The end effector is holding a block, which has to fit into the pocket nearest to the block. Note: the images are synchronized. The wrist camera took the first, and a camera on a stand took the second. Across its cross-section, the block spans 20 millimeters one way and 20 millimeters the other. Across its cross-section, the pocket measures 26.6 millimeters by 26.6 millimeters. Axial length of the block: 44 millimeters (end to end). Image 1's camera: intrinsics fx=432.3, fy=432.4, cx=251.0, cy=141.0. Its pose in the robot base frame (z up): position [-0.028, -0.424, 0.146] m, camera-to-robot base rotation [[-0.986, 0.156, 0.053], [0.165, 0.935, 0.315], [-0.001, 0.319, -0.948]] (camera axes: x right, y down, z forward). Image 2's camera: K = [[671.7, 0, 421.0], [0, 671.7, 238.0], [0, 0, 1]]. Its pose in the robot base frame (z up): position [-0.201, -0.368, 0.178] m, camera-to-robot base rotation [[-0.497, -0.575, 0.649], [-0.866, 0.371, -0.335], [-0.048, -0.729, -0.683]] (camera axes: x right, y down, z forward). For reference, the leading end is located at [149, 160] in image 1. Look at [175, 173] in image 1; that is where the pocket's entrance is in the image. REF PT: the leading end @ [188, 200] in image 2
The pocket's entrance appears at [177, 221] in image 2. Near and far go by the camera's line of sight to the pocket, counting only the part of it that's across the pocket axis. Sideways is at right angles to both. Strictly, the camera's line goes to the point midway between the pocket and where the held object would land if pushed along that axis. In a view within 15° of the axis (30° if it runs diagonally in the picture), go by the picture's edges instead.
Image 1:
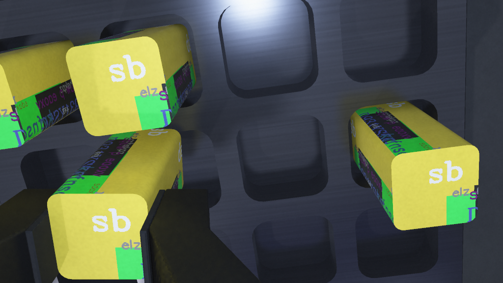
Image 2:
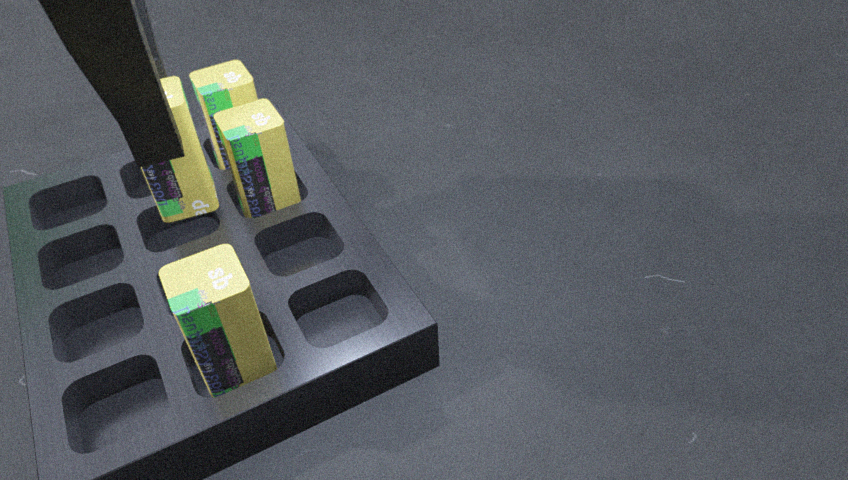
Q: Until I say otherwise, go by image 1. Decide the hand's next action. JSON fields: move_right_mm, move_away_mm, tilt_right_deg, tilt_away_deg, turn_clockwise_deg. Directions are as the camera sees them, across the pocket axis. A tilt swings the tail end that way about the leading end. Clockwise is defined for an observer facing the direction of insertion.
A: {"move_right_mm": 8.8, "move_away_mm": 1.3, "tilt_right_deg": 0, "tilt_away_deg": 0, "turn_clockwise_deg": -8}
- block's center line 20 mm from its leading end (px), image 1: [131, 189]
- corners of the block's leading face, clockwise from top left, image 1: [112, 129], [180, 129], [183, 191], [119, 191]
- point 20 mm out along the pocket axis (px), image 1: [162, 203]
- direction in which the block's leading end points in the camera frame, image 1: [0.00, -0.32, 0.95]
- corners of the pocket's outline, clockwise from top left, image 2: [133, 213], [204, 189], [224, 229], [148, 256]
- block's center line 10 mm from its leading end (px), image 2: [180, 178]
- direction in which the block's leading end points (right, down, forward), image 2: [0.05, 0.73, 0.68]
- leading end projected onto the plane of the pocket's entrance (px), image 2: [190, 205]
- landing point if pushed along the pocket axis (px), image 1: [150, 157]
